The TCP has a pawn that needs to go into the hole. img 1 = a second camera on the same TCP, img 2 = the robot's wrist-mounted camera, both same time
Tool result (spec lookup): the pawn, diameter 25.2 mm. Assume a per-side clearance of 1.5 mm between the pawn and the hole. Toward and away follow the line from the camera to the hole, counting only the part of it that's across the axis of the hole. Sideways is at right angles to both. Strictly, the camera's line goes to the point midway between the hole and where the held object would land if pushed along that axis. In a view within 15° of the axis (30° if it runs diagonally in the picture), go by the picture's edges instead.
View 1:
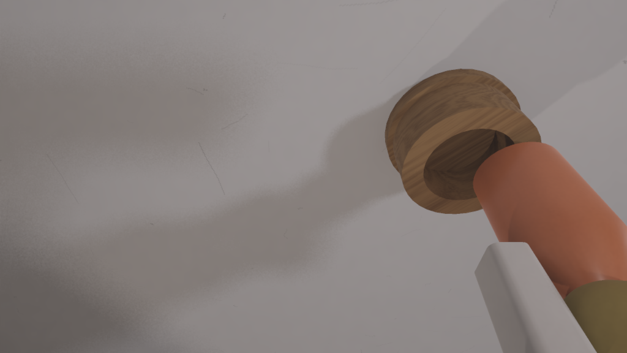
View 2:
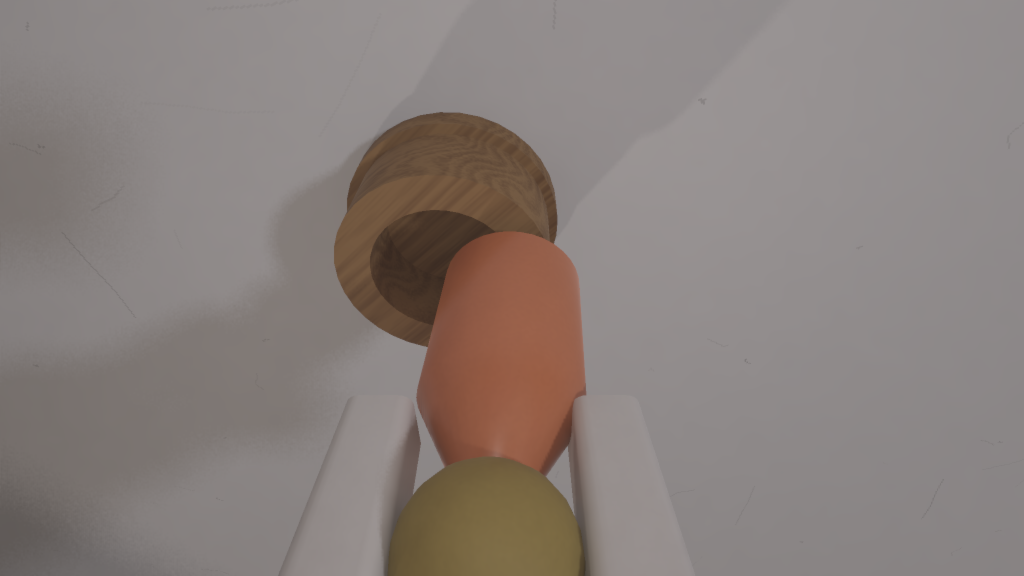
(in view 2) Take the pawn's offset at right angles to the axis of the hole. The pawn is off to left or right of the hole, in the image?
Right
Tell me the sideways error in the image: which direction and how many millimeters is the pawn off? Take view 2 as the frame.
Right, 13 mm
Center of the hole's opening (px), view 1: [469, 167]
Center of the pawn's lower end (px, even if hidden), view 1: [515, 175]
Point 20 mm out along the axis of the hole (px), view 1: [495, 212]
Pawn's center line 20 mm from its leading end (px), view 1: [548, 223]
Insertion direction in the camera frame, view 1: [0.02, -0.63, 0.78]
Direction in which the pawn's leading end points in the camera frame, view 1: [0.06, -0.63, 0.78]
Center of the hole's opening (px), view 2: [443, 273]
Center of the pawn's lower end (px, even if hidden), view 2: [512, 286]
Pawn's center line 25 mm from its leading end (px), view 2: [502, 388]
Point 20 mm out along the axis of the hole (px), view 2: [428, 347]
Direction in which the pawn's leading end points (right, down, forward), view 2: [0.06, -0.63, 0.78]
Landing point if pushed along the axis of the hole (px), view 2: [512, 276]
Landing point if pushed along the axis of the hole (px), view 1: [511, 169]
